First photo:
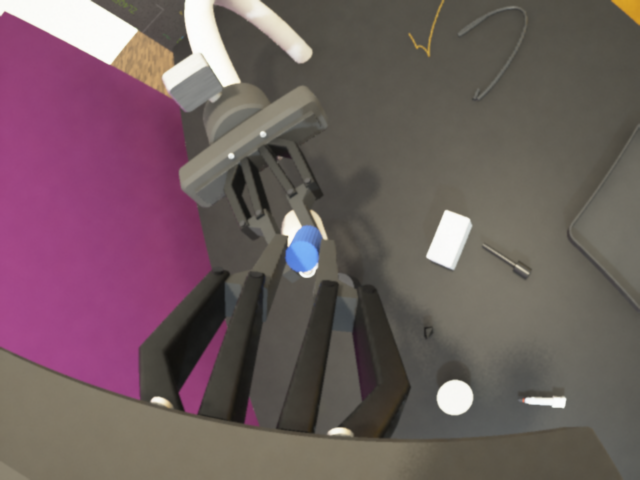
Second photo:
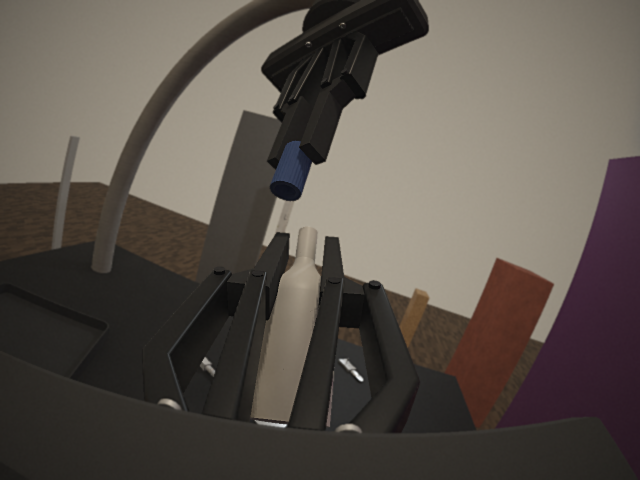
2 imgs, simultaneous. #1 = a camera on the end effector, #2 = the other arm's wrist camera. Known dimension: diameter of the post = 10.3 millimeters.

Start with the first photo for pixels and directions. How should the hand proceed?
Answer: Tilt the held workpiece's tail end 9.5° right, pivoting on its leading end. Shift the held workpiece 3.3 mm left and 23.3 mm away from the camera. Then guide it straight on.
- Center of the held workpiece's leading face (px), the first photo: (308, 239)
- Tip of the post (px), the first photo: (307, 269)
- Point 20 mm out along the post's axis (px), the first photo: (308, 282)
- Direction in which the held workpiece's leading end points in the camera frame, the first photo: [0.08, -0.31, 0.95]
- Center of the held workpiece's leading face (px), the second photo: (285, 191)
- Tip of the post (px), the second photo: (308, 231)
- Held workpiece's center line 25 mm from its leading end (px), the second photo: (298, 156)
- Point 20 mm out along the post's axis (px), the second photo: (311, 203)
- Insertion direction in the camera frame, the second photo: [-0.08, 0.84, -0.54]
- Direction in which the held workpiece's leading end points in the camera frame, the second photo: [-0.23, 0.86, -0.47]
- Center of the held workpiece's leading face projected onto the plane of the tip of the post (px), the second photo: (282, 207)
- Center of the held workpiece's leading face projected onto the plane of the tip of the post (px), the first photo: (307, 234)
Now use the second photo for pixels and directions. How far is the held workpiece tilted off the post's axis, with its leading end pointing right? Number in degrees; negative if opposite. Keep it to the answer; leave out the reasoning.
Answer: -7.7
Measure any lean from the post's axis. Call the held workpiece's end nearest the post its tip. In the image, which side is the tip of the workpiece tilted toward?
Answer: Left
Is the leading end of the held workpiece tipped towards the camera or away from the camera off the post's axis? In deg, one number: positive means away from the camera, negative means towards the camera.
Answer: 5.5
